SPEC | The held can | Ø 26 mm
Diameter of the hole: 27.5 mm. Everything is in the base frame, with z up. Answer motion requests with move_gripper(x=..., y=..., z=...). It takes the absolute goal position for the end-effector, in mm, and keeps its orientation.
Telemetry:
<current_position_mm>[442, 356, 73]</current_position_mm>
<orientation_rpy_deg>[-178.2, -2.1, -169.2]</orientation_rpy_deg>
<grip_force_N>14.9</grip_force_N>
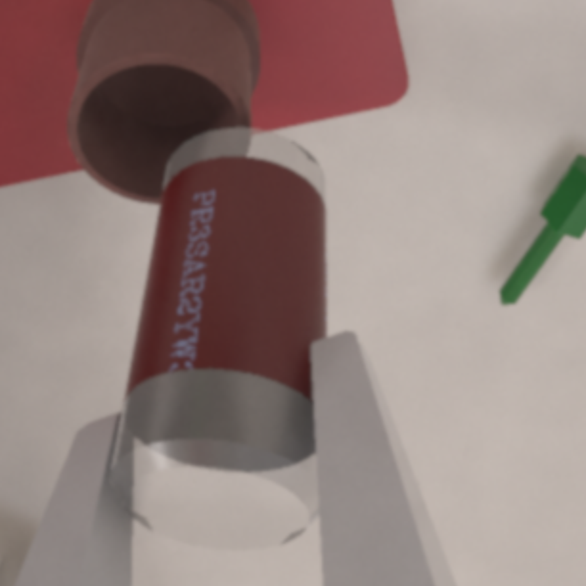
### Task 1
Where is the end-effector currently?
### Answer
[442, 356, 73]

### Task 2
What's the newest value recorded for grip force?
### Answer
14.9 N
